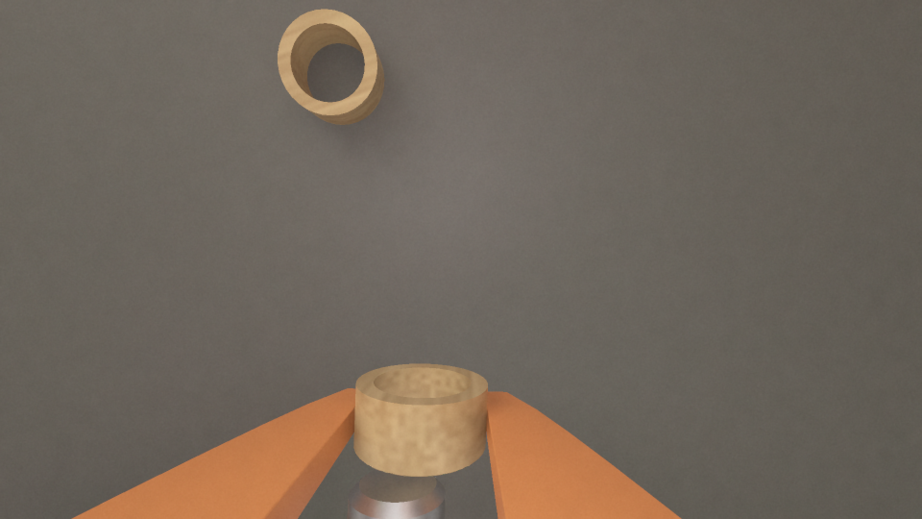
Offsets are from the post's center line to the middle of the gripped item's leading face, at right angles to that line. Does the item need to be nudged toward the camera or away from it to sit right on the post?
Toward it
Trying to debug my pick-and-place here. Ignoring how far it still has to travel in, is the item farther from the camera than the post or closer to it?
Farther
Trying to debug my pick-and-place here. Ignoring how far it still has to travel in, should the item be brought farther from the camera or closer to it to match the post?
Closer
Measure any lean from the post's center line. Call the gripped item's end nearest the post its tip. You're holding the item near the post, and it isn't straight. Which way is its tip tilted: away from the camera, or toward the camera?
away
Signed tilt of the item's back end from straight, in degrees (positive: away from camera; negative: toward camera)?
-6°
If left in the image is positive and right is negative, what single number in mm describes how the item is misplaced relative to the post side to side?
-4.5 mm
